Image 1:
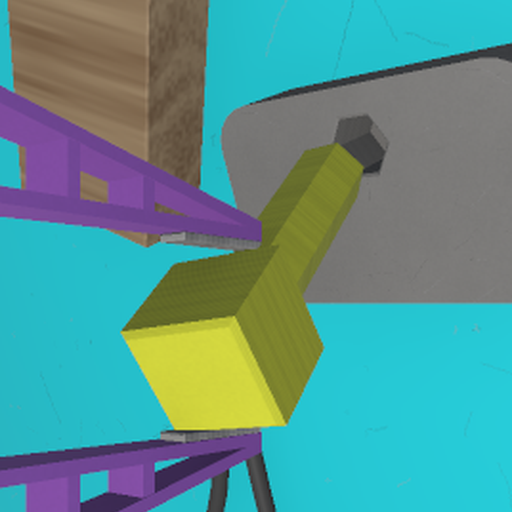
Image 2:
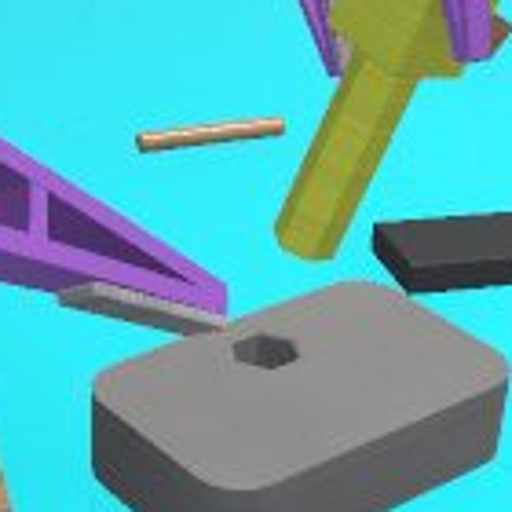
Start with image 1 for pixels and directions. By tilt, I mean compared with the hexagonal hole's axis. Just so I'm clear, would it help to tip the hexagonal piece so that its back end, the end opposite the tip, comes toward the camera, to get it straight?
No

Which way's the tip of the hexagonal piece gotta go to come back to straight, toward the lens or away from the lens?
Toward

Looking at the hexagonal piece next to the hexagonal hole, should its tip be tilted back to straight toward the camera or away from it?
Its tip should be tilted back toward the camera.

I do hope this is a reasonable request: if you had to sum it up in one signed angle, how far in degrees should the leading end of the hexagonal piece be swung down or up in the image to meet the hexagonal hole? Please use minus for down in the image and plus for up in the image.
-16°

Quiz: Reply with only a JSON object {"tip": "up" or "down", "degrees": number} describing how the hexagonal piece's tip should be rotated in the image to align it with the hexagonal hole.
{"tip": "down", "degrees": 16}

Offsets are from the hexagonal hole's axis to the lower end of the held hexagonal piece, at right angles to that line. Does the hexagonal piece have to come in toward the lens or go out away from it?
out

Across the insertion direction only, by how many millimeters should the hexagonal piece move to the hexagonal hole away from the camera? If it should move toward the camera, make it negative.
+7.4 mm

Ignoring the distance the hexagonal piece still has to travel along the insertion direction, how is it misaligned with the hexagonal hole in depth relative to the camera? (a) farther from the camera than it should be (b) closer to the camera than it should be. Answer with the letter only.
b
